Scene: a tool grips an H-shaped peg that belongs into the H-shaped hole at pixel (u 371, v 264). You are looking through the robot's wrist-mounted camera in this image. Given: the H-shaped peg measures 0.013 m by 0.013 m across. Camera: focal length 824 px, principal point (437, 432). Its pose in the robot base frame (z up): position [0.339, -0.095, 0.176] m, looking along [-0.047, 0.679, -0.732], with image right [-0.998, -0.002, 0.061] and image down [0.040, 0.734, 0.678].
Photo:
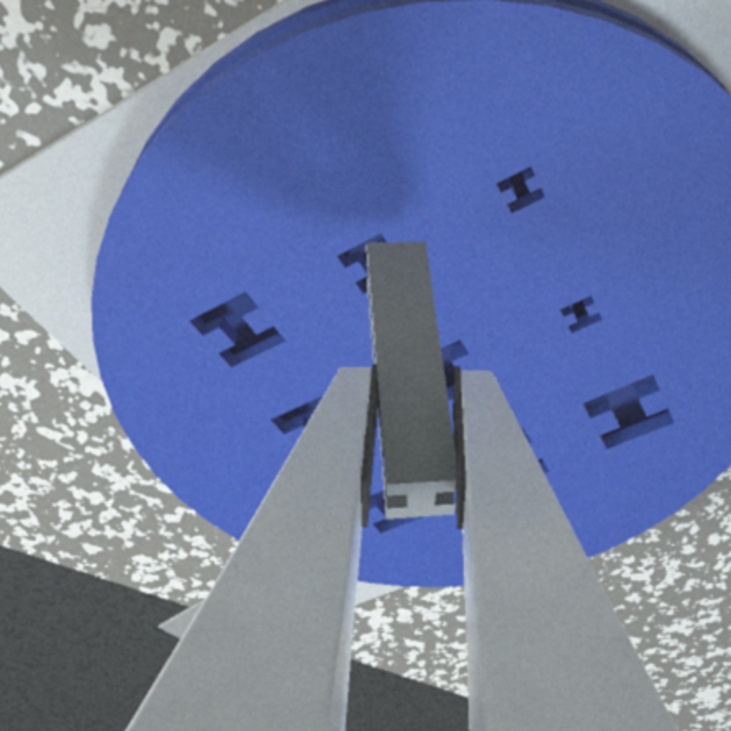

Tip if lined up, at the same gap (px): (372, 316)
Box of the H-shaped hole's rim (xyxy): [337, 235, 405, 291]
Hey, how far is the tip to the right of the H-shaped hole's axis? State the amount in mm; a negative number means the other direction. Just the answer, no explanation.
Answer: +5.7
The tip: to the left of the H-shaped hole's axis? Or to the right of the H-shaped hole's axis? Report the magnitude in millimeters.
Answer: Right, 5.7 mm
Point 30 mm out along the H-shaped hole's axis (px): (372, 333)
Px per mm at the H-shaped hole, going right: 3.9
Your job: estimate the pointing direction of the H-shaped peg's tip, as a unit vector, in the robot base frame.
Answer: [0.05, -0.24, -0.97]
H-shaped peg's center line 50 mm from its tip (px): (416, 449)
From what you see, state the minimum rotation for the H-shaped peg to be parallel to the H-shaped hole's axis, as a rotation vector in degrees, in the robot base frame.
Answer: [14, 3, 0]
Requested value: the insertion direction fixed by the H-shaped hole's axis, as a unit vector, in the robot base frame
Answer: [0.00, 0.00, -1.00]
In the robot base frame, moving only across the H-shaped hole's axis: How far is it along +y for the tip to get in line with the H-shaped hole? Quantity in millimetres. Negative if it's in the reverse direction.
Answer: +14.0
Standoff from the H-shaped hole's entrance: 23.1 mm
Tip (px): (395, 263)
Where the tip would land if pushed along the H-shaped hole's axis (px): (393, 214)
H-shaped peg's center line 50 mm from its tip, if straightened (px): (402, 409)
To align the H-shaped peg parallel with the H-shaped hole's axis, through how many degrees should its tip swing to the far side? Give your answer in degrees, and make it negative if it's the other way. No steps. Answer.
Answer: +14
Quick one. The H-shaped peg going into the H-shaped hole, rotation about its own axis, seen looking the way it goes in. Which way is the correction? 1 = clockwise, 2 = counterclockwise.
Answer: 2
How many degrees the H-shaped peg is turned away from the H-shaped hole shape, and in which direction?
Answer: 30° clockwise
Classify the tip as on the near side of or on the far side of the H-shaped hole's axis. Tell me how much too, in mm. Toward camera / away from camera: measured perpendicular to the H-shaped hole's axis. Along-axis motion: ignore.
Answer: Near side, 14.1 mm
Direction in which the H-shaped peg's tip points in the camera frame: [-0.11, -0.83, 0.55]
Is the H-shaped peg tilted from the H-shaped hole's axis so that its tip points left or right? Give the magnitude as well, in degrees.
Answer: Left, 3°
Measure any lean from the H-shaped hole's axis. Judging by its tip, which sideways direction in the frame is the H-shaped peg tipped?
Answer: Left
